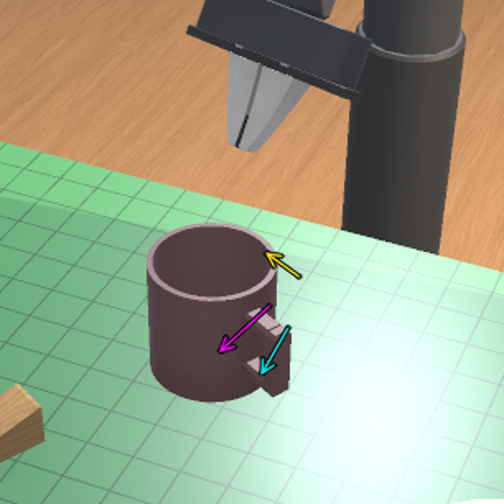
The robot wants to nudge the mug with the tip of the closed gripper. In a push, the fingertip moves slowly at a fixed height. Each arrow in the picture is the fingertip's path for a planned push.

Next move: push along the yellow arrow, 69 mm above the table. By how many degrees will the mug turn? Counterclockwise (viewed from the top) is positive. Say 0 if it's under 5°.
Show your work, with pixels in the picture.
The push goes from (299, 276) to (267, 253).
In the picture, it goes mostly left.
The center of mass is at (218, 325). Projected to the push's height, it's at (218, 274).
The push's line passes above the center of mass.
Pushing left, above the center of mass, turns it counterclockwise.
Answer: 20
